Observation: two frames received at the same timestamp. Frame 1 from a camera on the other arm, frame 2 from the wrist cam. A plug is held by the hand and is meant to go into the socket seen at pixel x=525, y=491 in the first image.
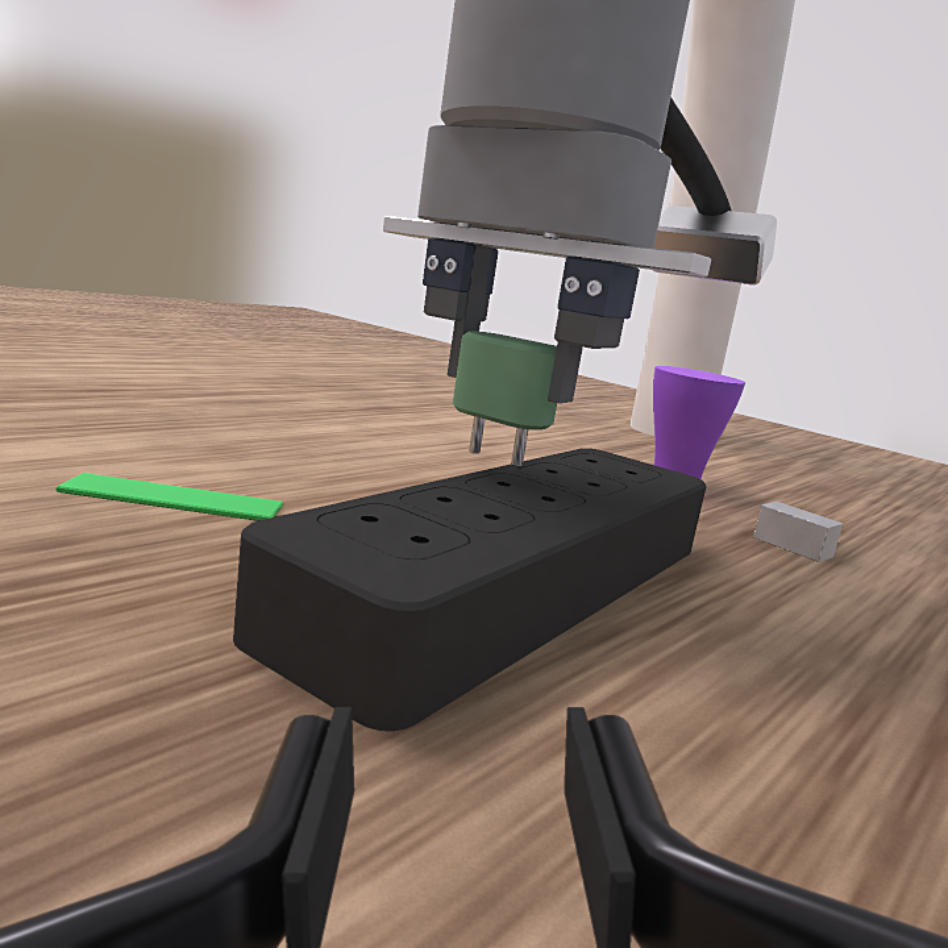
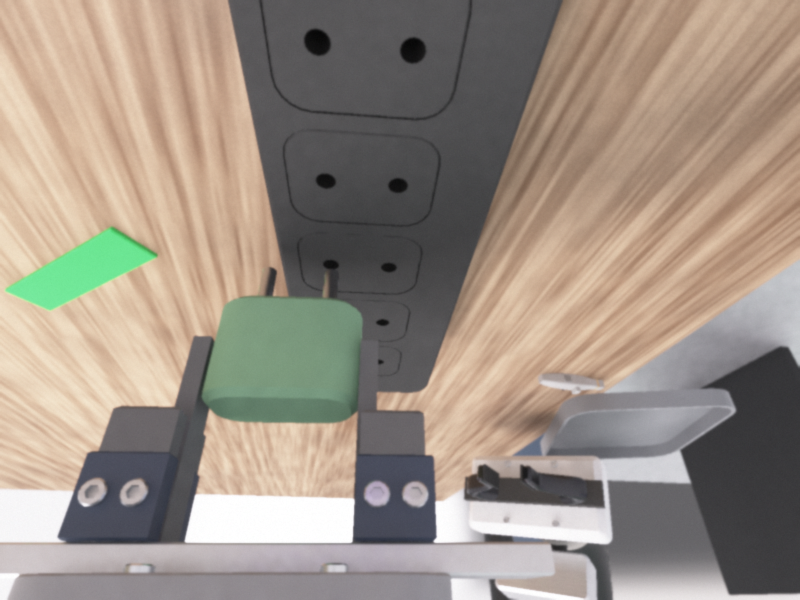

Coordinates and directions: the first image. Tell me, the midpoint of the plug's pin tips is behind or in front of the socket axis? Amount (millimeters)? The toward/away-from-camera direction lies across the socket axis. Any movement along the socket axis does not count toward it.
13 mm behind

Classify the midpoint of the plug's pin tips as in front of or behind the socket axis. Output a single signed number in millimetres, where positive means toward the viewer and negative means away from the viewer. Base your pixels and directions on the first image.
-13

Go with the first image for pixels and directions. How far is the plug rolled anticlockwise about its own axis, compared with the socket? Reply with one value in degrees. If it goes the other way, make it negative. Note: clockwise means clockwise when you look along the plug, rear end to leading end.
1

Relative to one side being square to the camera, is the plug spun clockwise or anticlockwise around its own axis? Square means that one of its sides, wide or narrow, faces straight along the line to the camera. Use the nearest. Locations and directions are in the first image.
clockwise

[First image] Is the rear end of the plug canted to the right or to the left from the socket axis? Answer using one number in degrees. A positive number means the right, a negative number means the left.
0

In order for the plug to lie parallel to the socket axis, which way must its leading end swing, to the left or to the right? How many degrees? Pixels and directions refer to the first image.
0 degrees
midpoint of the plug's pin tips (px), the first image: (495, 459)
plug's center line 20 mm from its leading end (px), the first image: (503, 406)
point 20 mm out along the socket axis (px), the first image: (534, 437)
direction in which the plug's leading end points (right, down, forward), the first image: [-0.15, 0.95, 0.26]
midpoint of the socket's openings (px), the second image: (360, 266)
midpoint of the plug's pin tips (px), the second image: (301, 270)
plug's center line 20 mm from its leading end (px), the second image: (293, 327)
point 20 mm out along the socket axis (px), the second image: (357, 318)
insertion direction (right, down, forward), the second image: [-0.01, -0.83, 0.55]
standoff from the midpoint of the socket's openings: 7 mm
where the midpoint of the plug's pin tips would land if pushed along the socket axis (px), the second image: (303, 254)
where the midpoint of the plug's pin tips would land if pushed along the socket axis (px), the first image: (492, 476)
